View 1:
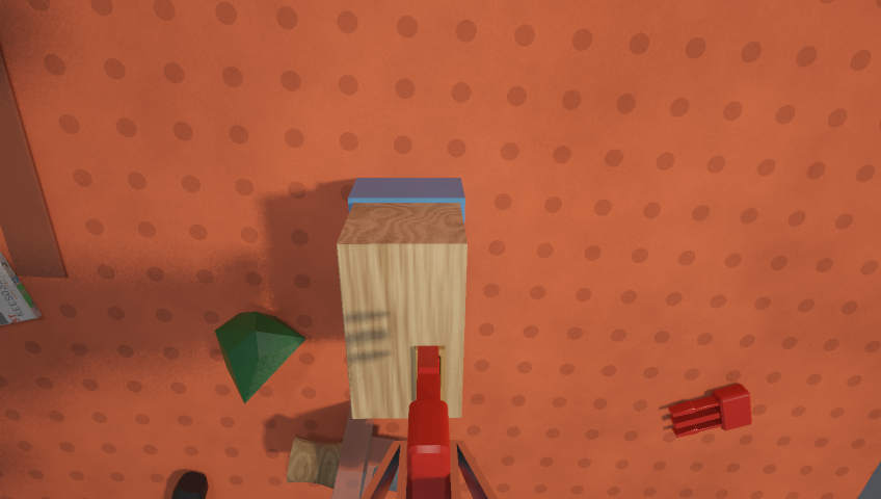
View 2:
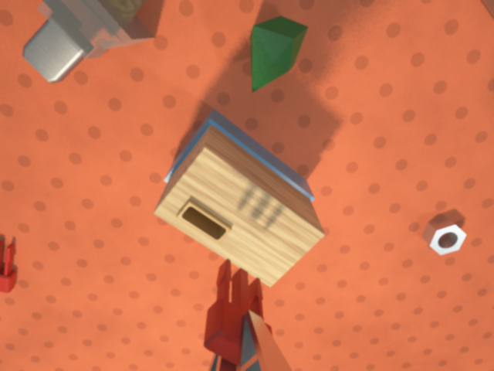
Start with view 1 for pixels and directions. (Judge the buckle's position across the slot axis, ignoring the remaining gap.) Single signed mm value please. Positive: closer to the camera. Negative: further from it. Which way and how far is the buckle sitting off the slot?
18
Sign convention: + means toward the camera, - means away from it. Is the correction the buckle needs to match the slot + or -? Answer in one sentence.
The correction is -.
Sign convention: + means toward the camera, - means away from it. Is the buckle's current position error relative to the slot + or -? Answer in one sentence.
The error is +.
